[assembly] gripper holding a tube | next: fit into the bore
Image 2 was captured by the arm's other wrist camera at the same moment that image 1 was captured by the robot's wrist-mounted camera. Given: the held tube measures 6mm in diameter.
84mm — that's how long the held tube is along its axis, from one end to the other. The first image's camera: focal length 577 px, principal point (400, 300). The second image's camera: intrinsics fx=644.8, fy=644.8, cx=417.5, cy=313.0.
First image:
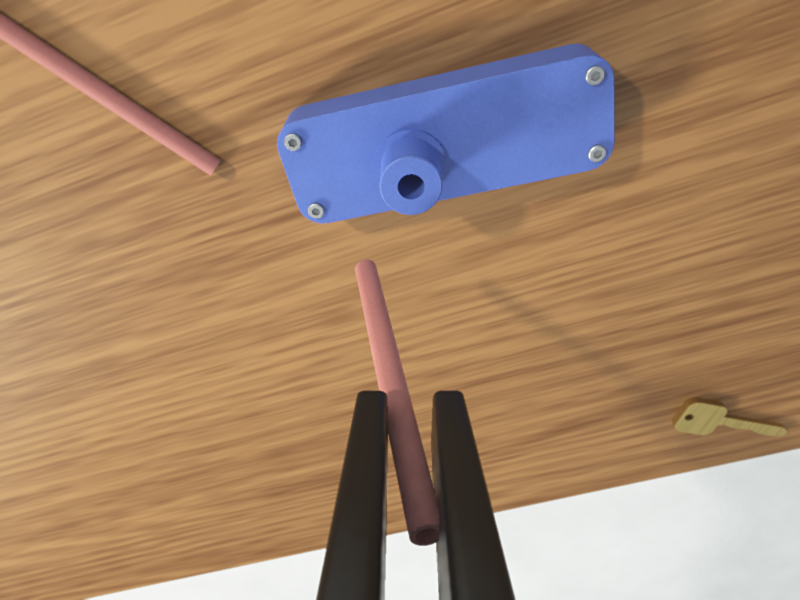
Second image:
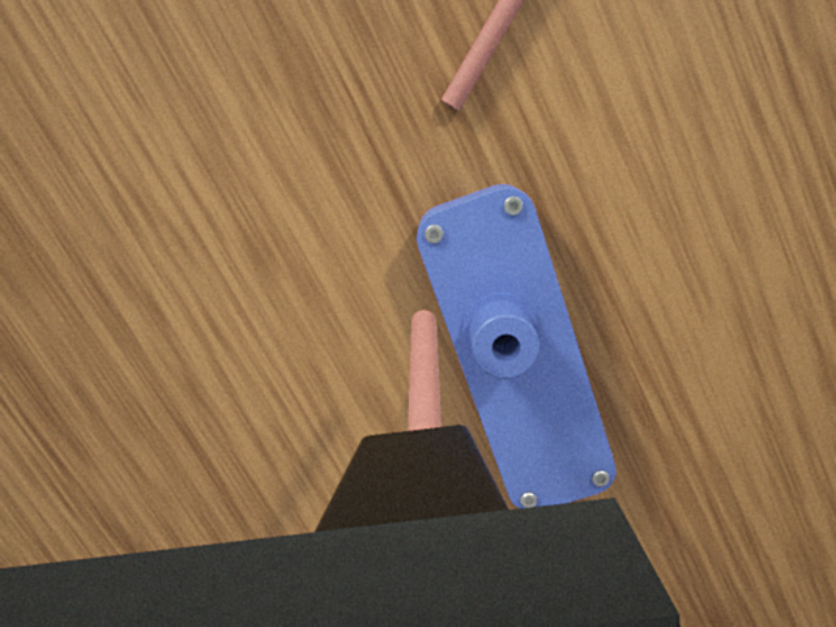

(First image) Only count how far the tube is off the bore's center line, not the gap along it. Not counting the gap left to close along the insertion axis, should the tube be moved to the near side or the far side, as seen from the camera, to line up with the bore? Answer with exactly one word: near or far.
near

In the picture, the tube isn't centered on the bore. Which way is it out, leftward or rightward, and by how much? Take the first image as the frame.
Leftward, 12 mm

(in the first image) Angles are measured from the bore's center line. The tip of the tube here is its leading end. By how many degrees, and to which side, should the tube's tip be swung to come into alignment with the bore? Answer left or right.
10 degrees, right
